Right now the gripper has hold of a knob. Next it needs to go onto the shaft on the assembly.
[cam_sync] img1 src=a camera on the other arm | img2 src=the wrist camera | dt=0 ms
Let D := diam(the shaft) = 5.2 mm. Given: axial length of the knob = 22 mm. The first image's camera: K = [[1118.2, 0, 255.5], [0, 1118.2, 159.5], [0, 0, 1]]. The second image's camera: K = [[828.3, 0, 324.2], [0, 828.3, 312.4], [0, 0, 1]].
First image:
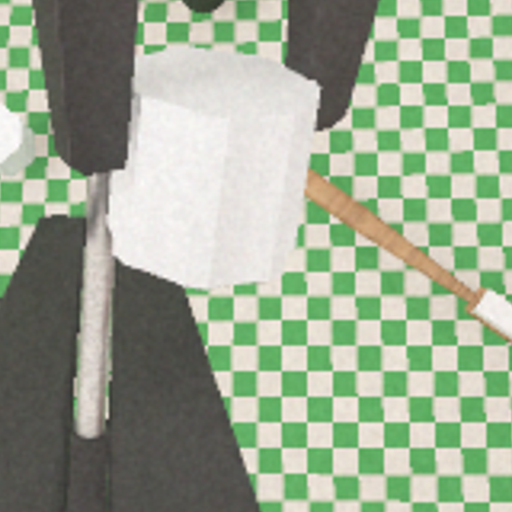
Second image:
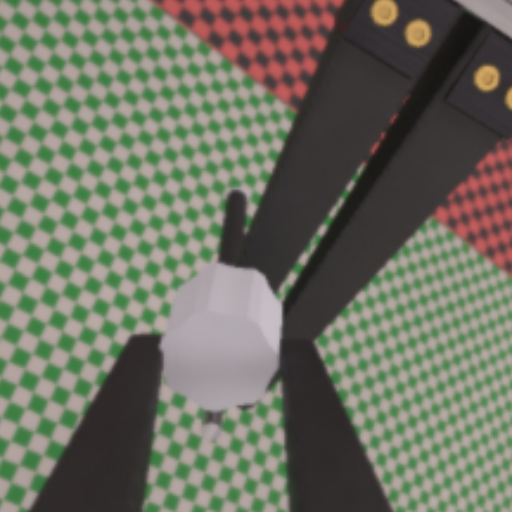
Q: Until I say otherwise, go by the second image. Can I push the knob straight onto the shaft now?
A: No. Shift the knob 0.9 mm to the left and 35.0 mm away from the viewer. Then push it straight on.
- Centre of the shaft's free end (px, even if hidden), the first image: (105, 139)
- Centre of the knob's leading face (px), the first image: (200, 242)
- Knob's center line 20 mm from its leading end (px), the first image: (219, 95)
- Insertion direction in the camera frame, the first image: [-0.11, 0.90, 0.42]
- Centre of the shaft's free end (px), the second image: (211, 432)
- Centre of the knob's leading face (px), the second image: (228, 310)
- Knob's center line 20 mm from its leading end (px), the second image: (219, 357)
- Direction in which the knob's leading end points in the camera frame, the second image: [-0.02, -0.48, 0.88]
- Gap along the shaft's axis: 1.3 mm
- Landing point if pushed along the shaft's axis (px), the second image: (228, 307)
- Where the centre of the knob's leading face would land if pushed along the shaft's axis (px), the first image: (199, 250)
